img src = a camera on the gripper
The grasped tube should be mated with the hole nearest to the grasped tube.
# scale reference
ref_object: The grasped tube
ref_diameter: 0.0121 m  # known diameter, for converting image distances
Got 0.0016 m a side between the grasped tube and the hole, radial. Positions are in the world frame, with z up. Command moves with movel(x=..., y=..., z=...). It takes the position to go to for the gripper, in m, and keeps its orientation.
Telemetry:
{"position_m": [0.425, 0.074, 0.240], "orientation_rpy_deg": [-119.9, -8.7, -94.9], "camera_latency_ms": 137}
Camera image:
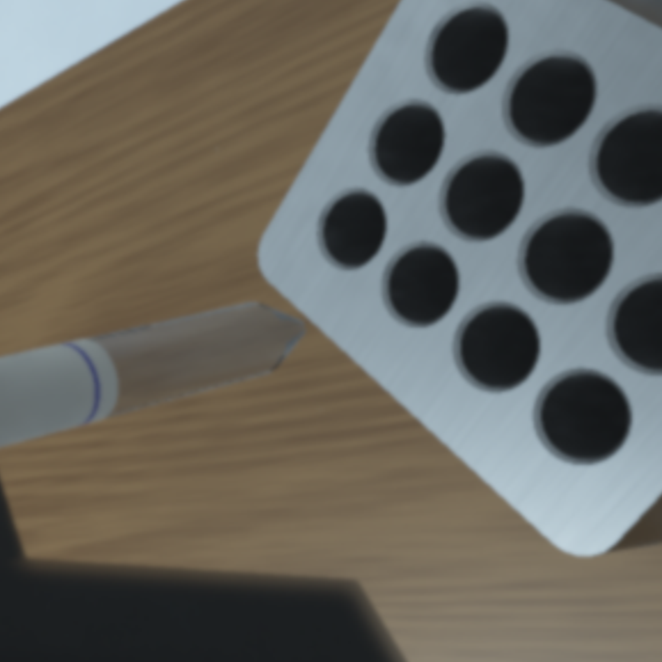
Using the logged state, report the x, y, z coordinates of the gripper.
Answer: [0.425, 0.074, 0.240]
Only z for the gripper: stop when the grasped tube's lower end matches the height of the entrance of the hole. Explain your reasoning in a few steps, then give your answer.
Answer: Now at [0.425, 0.074, 0.240]
Move by [0.000, 0.000, -0.050]
x: 0.425 + 0.000 = 0.425
y: 0.074 + 0.000 = 0.074
z: 0.240 - 0.050 = 0.190
Answer: movel(x=0.425, y=0.074, z=0.190)
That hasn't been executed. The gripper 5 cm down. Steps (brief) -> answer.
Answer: Now at [0.425, 0.074, 0.240]
Move by [0.000, 0.000, -0.050]
x: 0.425 + 0.000 = 0.425
y: 0.074 + 0.000 = 0.074
z: 0.240 - 0.050 = 0.190
Answer: movel(x=0.425, y=0.074, z=0.190)
